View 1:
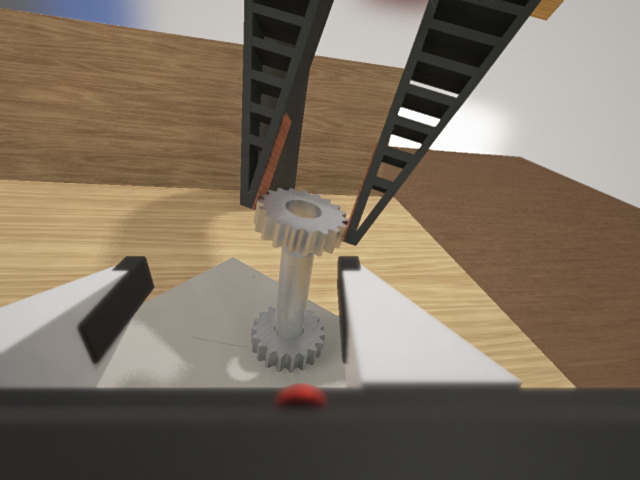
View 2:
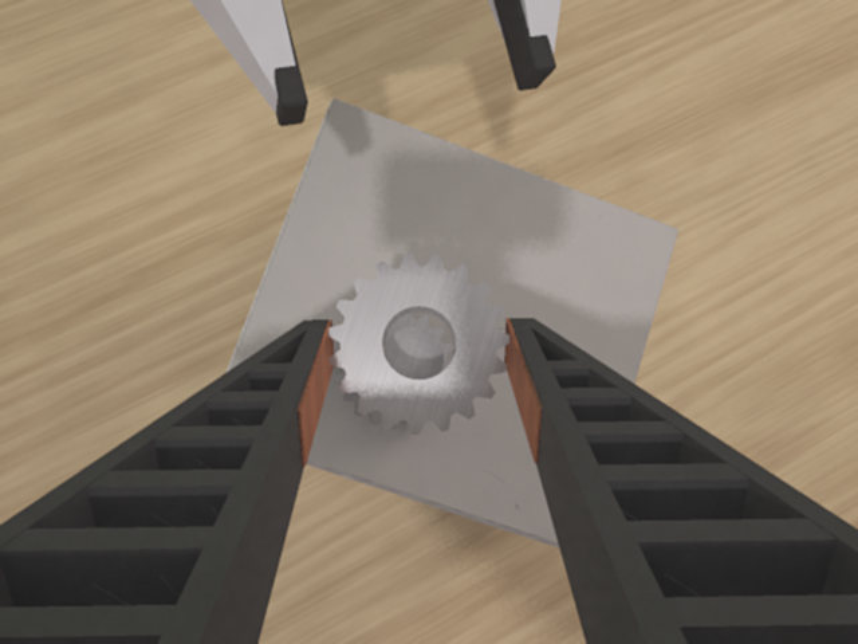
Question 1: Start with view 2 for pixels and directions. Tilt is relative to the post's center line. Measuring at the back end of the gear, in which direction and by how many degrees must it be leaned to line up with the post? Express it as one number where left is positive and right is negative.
-6.6°
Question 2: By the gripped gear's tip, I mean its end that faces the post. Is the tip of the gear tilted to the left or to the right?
The tip is tilted to the right.
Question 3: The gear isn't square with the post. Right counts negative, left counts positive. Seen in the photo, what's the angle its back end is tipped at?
6.6°
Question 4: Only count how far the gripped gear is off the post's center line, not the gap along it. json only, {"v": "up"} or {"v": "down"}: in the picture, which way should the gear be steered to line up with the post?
{"v": "down"}
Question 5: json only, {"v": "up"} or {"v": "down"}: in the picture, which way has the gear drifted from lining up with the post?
{"v": "up"}
